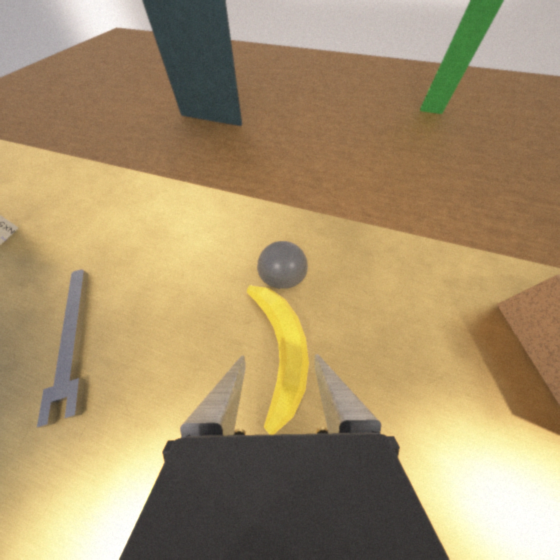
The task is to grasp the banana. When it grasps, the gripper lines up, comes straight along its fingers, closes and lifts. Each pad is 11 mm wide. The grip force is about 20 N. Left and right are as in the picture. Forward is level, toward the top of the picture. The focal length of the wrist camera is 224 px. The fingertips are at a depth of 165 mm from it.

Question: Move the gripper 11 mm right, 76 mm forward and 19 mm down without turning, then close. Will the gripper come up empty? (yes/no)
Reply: yes

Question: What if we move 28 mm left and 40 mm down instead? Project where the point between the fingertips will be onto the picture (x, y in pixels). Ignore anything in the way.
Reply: (248, 369)

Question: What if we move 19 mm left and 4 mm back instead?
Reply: (253, 367)

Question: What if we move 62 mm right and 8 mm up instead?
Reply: (368, 359)

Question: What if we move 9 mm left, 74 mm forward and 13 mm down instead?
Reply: (270, 282)

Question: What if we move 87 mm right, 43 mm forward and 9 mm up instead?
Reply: (389, 302)

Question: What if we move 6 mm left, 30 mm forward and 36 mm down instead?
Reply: (273, 334)

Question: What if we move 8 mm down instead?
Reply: (279, 363)

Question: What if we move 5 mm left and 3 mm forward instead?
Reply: (273, 357)
